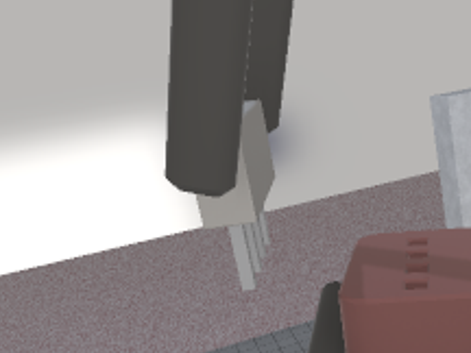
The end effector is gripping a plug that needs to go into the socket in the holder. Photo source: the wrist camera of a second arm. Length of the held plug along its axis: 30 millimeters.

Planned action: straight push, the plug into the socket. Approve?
No. Twist the plug 8° clockwise, as seen from its back end. Shift the plug 31.4 mm right and 8.0 mm towards the camera. Then slide it straight in.
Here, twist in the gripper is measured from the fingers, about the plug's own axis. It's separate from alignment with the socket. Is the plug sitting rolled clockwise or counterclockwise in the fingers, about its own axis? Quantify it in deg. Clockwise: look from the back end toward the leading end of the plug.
Counterclockwise, 5°
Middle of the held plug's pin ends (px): [257, 263]
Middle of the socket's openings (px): [417, 260]
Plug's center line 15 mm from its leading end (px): [242, 192]
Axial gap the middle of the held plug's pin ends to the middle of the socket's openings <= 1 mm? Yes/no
Yes
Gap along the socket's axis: 0.8 mm
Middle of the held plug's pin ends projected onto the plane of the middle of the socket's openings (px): [258, 266]
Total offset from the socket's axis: 32.4 mm
